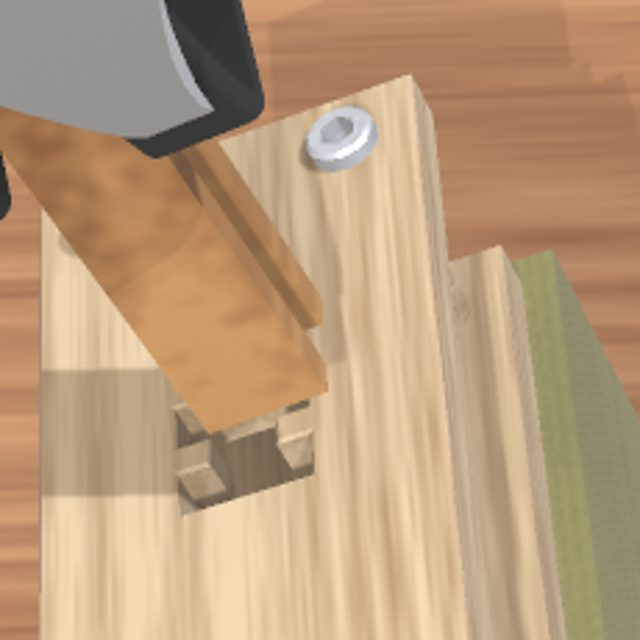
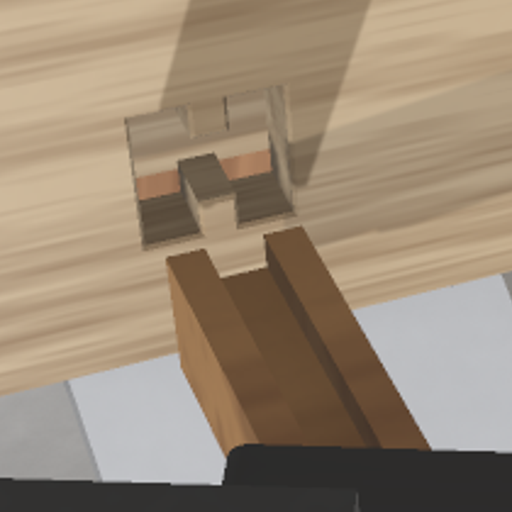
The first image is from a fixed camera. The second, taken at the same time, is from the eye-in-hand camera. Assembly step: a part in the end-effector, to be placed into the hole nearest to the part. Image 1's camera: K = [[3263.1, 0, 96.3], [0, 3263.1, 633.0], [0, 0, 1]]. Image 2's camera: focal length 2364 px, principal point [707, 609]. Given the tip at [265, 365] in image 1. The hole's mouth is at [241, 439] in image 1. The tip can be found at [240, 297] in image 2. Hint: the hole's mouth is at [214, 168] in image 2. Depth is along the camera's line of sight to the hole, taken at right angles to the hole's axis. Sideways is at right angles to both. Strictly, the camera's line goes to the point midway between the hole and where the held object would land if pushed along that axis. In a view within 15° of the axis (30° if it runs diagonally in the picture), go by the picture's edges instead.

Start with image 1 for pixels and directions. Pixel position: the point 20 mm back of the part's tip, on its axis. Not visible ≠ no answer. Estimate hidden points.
[130, 171]
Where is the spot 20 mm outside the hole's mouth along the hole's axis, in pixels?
[120, 254]
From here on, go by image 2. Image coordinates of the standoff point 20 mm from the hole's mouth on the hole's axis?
[317, 364]
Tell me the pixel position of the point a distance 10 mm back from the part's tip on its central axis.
[291, 392]
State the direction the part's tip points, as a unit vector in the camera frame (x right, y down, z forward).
[-0.43, -0.66, 0.62]
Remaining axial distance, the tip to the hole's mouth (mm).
7.1 mm
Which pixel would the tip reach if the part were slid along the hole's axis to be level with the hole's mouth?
[207, 231]
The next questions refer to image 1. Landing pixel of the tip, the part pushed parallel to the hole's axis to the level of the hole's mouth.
[305, 429]
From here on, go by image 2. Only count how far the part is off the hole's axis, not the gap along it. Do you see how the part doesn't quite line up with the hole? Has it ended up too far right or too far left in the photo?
It's ended up too far left.
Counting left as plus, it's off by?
2.3 mm
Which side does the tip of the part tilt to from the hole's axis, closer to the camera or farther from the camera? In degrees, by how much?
farther, 2°
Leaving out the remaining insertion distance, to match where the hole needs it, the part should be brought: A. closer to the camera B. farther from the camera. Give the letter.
A
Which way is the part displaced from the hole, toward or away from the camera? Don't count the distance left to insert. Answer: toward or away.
away
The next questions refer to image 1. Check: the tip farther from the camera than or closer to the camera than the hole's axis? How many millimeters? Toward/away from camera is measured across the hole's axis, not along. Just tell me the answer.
closer, 2.6 mm
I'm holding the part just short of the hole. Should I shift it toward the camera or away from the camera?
I should shift it away from the camera.
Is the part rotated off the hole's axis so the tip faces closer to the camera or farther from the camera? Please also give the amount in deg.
closer, 1°
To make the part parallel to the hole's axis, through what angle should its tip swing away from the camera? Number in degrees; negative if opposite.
1
